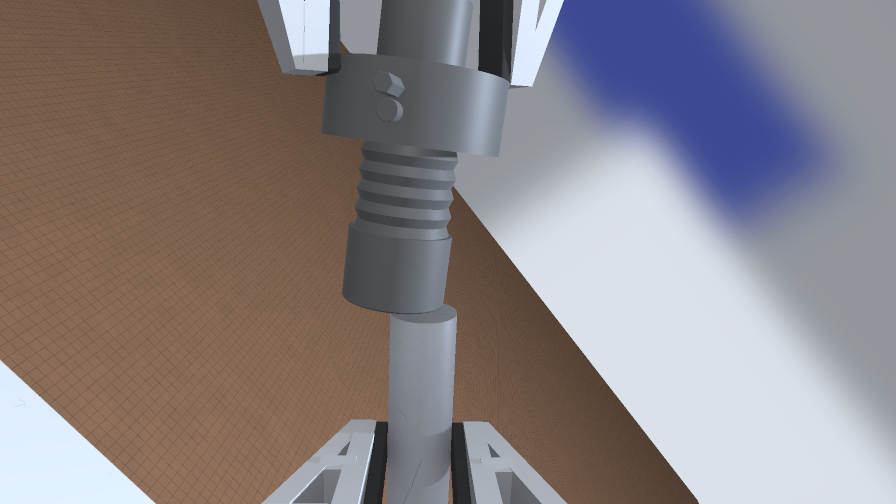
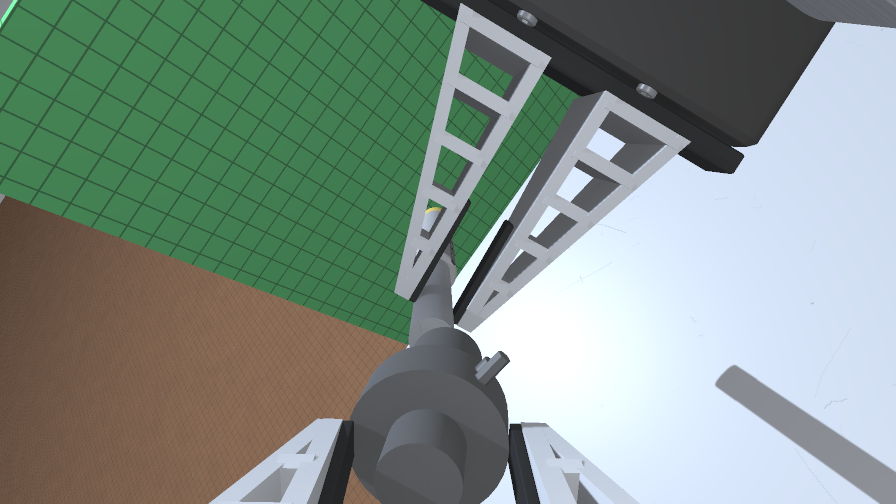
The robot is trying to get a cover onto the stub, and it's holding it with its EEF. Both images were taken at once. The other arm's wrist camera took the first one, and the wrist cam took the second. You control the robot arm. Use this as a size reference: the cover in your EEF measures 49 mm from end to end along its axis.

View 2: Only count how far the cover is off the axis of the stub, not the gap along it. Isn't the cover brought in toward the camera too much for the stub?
No

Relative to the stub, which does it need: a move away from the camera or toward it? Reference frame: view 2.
toward

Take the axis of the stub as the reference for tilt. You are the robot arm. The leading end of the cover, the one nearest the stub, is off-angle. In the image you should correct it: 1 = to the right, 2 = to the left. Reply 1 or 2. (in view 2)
2

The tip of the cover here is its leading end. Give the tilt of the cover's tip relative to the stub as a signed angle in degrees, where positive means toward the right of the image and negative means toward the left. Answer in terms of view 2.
+6°

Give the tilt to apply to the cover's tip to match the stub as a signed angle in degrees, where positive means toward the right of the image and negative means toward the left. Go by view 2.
-6°

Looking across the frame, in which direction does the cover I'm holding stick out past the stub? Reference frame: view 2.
To the right.
